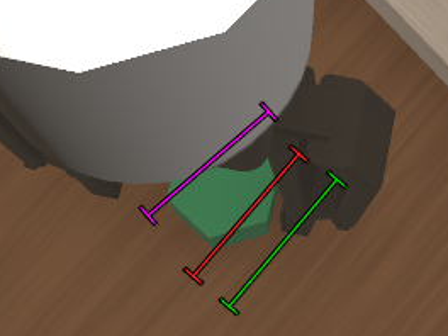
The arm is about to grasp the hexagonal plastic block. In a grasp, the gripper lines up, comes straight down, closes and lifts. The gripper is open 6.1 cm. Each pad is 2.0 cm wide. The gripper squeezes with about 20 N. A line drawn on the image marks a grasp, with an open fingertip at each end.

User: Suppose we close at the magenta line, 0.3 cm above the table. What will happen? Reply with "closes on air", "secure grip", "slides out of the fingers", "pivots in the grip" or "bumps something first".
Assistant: secure grip
